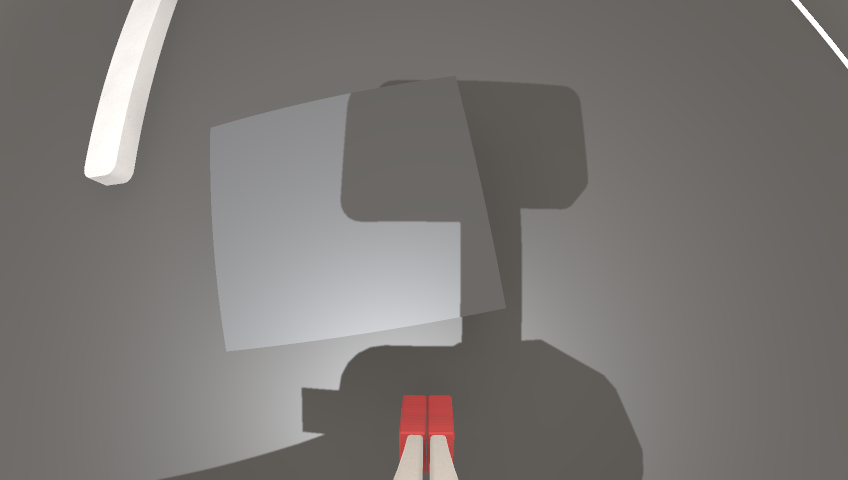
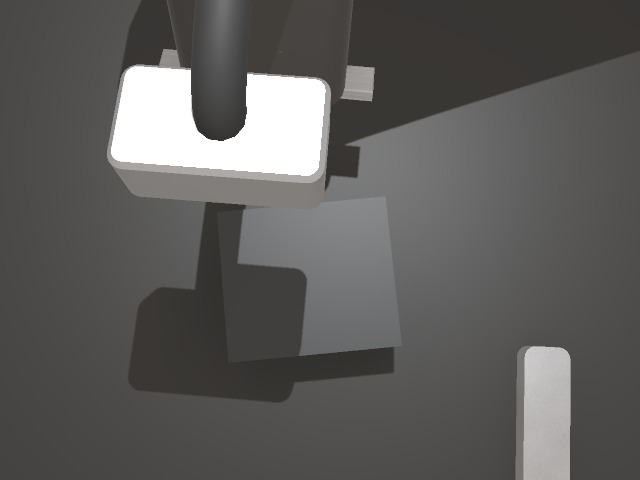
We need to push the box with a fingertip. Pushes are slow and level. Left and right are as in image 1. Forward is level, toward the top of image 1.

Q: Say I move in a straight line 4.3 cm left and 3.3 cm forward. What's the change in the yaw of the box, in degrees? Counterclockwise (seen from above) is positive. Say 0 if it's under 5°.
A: -23

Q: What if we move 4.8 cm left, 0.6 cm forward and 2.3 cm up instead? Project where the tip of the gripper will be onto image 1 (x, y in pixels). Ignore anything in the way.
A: [242, 405]

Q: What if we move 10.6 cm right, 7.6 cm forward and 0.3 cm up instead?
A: [717, 175]
